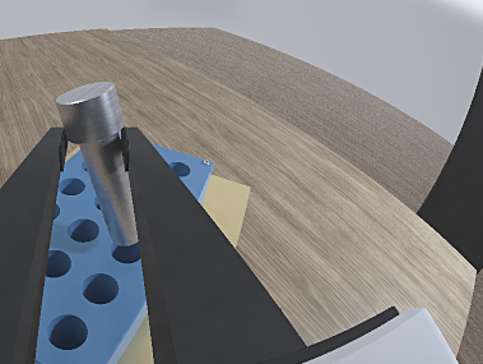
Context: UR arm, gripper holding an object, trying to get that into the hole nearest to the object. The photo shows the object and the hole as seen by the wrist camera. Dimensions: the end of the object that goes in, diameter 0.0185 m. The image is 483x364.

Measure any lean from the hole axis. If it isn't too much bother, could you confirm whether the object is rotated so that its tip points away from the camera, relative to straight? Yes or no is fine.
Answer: No

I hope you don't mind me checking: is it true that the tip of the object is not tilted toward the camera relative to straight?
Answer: No

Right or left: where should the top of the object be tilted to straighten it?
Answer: right

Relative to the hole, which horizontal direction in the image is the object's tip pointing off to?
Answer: Right

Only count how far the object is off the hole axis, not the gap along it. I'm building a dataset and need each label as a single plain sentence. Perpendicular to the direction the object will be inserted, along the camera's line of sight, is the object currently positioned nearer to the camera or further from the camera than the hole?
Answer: It is positioned further from the camera.

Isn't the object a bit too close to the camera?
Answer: No

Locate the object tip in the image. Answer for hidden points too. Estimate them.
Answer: (128, 236)

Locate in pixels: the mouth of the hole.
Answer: (127, 250)

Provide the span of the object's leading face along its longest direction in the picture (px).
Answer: 27 px

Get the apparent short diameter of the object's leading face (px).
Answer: 18 px

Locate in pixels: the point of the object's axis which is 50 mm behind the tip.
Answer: (104, 157)

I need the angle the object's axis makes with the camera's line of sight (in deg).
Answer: 48°

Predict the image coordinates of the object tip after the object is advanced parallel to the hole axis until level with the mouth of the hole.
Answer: (126, 247)

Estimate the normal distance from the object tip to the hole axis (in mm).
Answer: 1.6 mm
